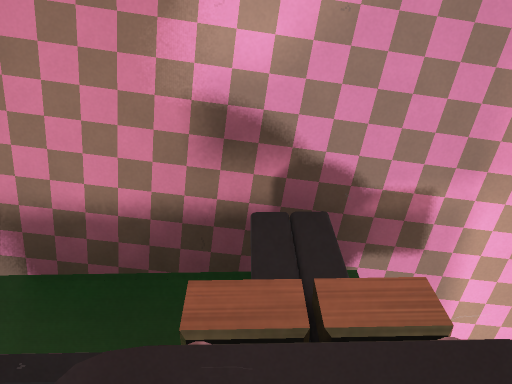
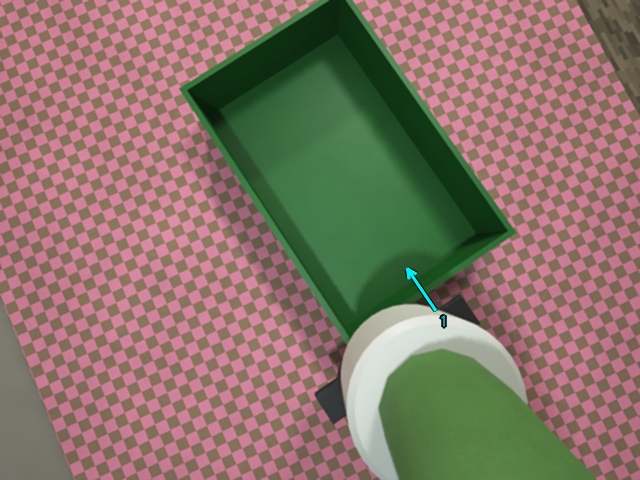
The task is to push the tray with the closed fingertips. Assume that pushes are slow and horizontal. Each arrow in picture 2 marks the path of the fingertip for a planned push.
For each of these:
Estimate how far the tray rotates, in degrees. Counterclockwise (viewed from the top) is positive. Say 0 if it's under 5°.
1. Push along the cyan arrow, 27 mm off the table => 0
